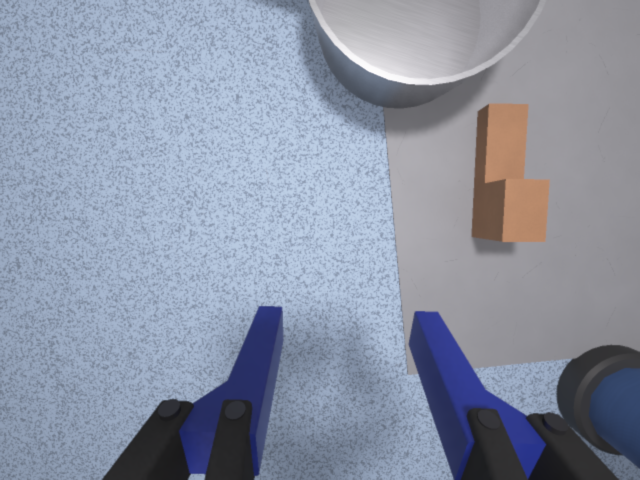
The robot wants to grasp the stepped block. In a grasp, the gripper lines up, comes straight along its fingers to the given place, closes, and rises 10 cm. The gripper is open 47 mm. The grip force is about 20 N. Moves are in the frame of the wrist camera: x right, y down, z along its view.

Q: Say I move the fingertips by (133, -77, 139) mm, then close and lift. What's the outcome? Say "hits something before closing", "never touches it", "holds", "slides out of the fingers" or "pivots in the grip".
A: holds

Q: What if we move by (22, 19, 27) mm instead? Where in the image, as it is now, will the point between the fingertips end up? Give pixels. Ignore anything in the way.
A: (391, 351)

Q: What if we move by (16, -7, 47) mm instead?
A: (370, 288)

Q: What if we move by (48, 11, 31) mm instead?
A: (443, 330)

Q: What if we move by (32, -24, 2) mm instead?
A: (431, 261)
